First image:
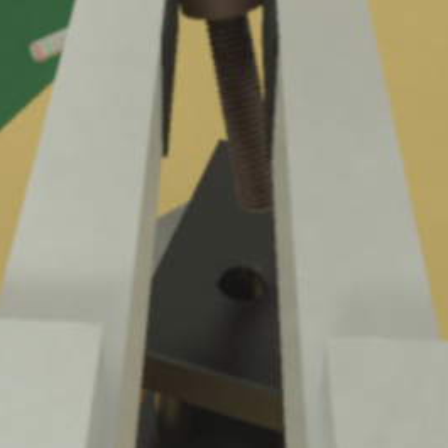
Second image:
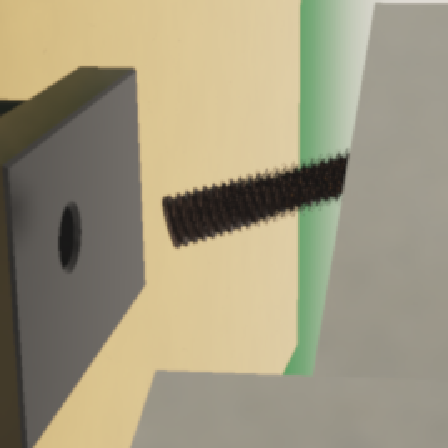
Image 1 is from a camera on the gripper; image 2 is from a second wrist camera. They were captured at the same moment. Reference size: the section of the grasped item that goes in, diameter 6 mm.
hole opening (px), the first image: [242, 280]
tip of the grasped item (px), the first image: [260, 202]
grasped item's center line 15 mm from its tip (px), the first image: [242, 102]
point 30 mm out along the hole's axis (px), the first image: [249, 103]
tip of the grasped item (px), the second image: [169, 223]
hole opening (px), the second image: [70, 237]
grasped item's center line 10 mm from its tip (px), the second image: [261, 197]
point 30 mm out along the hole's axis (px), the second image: [369, 245]
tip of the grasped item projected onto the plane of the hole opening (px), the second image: [89, 221]
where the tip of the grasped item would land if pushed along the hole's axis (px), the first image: [258, 247]
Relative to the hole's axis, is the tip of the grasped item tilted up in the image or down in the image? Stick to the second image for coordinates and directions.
down
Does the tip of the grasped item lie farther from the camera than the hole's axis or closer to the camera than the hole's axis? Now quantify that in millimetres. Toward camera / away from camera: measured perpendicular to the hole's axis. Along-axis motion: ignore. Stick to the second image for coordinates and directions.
6.5 mm farther
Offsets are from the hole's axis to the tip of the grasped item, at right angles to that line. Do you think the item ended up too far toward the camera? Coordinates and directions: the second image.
No
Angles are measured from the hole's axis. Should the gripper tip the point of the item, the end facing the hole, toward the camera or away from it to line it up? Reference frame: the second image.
Away from it
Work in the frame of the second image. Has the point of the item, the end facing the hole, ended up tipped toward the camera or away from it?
Toward the camera
